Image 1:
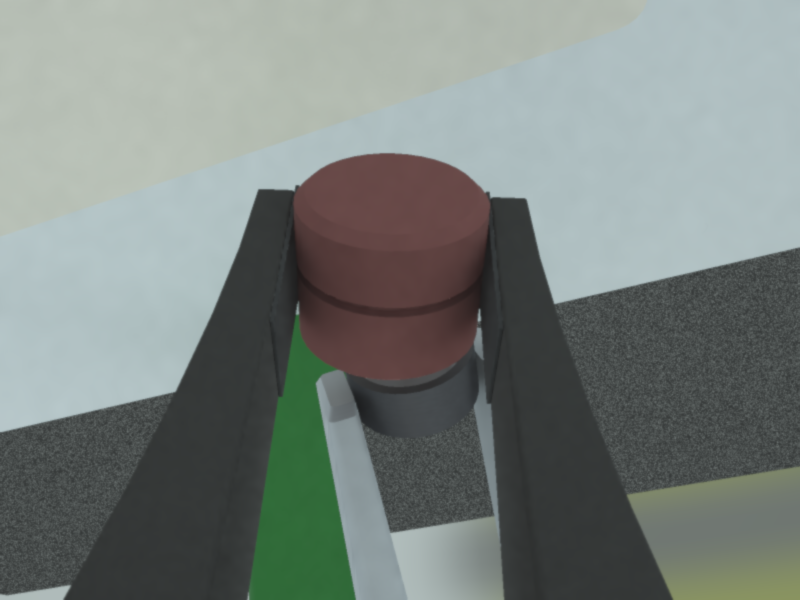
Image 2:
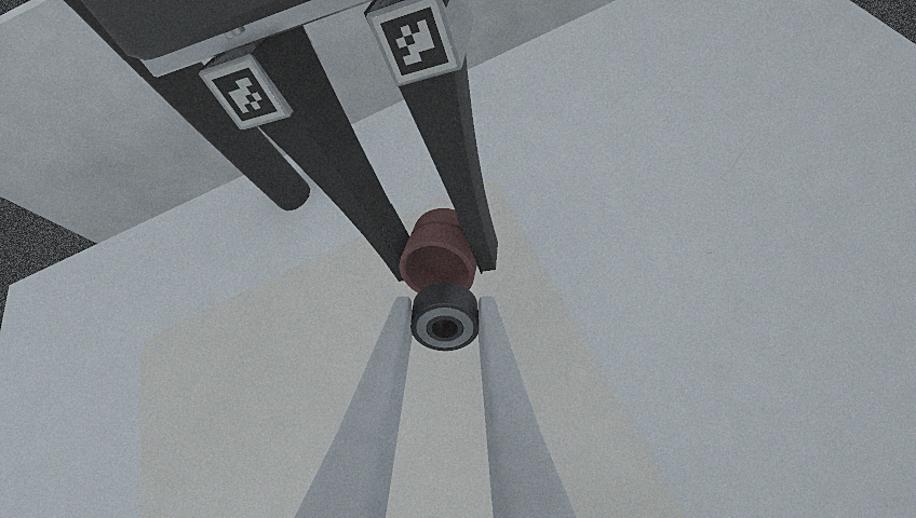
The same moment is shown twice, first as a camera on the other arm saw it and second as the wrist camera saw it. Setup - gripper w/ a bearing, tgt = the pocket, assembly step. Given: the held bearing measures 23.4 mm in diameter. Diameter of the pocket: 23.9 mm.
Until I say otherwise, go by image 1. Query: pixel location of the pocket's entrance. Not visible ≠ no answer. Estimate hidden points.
[388, 324]
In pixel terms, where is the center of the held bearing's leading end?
[407, 348]
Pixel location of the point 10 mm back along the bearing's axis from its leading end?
[415, 390]
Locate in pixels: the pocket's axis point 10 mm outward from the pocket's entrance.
[387, 371]
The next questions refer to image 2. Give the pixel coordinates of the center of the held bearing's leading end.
[445, 307]
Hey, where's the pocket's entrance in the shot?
[436, 273]
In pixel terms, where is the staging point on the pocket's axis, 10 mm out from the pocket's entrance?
[430, 291]
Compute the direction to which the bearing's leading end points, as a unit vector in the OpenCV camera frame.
[0.00, -0.62, 0.78]
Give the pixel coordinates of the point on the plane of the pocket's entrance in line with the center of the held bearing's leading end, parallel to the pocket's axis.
[450, 287]
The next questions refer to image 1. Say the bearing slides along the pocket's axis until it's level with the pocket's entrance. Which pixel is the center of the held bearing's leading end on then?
[409, 298]
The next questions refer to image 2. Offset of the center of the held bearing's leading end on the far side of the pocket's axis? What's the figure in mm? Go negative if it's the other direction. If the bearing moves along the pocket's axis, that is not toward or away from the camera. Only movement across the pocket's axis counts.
4.7
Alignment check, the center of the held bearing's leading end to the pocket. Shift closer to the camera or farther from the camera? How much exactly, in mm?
4.7 mm closer
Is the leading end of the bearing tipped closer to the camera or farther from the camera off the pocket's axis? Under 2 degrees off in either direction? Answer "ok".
farther
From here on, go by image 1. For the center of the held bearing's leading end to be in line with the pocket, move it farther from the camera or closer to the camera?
closer
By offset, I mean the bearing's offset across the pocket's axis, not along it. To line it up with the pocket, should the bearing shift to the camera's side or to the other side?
the camera's side
